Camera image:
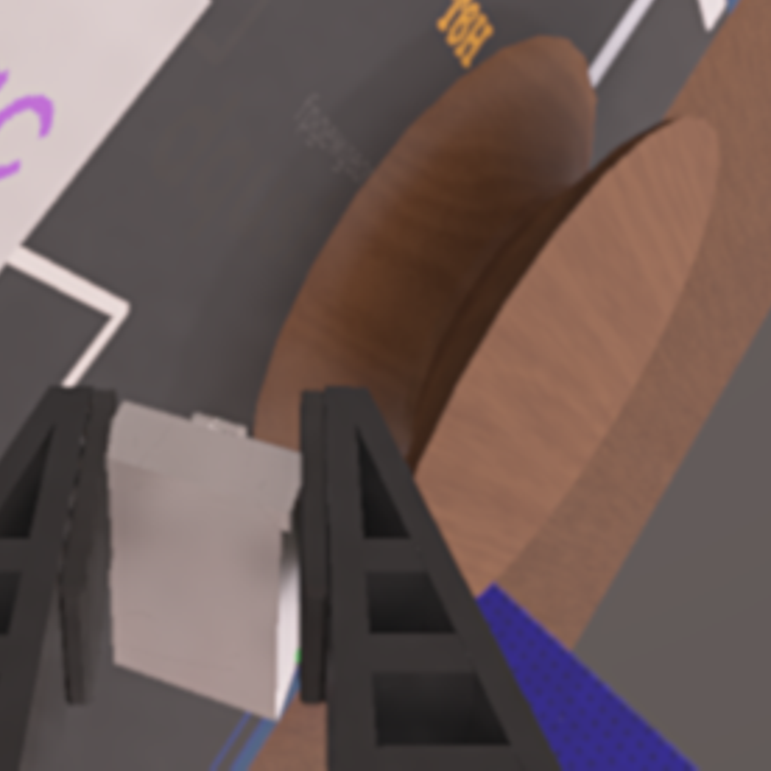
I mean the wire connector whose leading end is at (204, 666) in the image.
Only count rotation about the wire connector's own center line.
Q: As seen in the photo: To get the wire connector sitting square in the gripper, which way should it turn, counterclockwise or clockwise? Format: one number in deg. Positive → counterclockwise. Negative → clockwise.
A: 19
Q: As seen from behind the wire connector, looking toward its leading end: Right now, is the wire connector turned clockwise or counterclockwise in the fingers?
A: clockwise
